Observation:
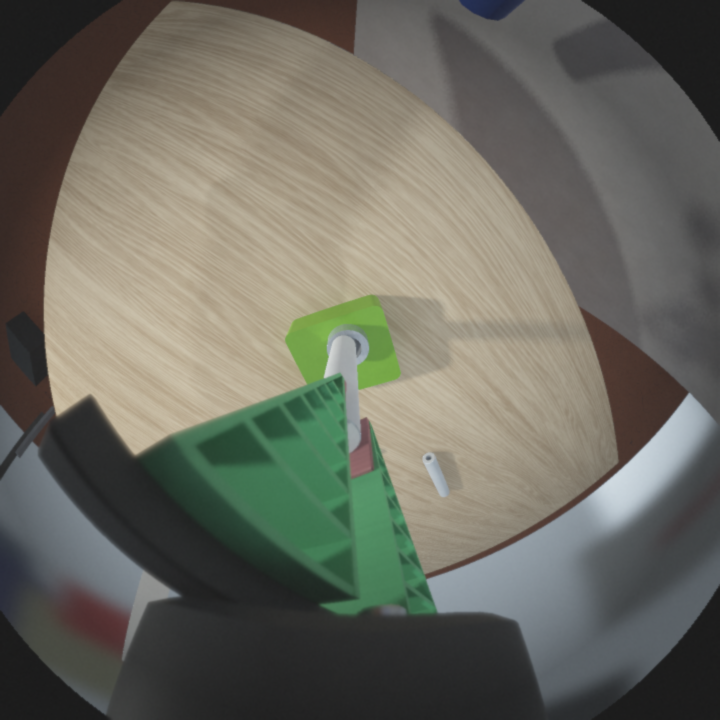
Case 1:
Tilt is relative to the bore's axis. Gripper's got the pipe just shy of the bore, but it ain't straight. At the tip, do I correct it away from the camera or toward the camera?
Toward
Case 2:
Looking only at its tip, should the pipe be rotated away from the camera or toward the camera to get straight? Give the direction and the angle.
Toward the camera, 12°
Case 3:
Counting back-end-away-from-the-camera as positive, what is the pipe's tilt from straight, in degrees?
-12 degrees
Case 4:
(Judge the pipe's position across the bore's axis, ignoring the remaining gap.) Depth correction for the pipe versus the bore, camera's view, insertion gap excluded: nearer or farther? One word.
farther
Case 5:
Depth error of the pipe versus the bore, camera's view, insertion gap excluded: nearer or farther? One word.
nearer
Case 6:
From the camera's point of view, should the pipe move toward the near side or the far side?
Toward the far side.
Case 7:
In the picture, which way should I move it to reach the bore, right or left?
right
